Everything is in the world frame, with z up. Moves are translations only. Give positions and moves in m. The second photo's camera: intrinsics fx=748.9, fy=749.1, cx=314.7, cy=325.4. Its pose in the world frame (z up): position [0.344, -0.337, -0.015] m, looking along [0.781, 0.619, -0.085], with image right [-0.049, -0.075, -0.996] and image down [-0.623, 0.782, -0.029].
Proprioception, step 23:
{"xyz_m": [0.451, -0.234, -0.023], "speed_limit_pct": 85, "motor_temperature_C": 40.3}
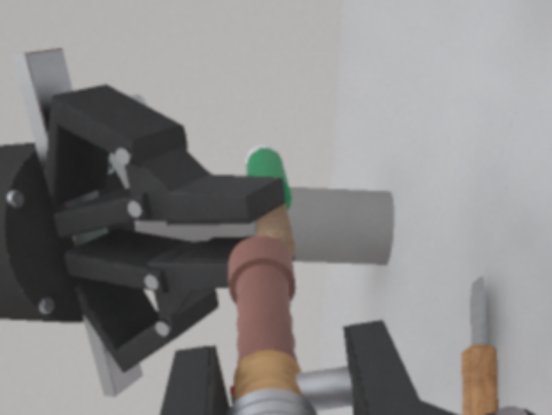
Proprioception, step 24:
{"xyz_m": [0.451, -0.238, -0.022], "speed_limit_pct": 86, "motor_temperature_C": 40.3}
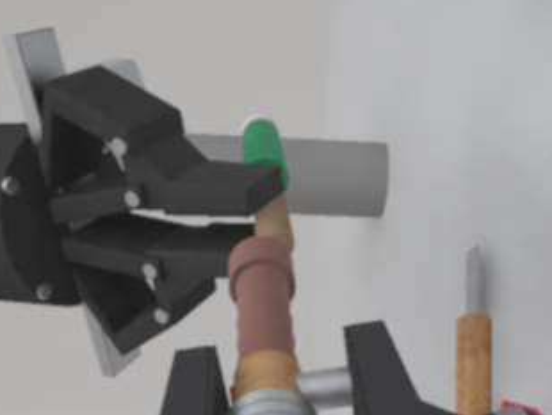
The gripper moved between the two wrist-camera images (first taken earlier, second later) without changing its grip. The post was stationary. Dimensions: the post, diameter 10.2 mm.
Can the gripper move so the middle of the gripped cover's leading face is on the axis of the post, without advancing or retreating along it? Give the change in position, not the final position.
[0.000, -0.001, -0.004]

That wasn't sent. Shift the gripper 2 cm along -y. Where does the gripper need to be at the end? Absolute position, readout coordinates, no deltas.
[0.451, -0.258, -0.022]
